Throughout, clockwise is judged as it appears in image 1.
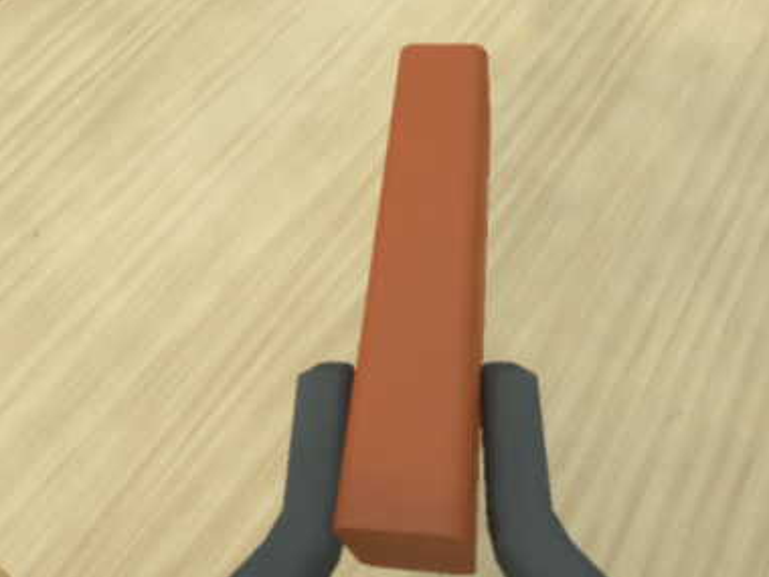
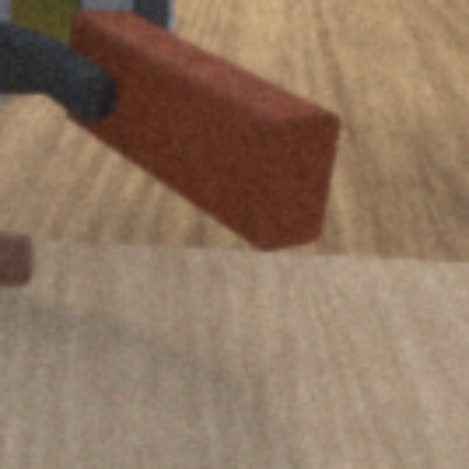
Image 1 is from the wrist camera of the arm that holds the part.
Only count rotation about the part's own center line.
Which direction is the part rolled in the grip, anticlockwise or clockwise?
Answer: Anticlockwise
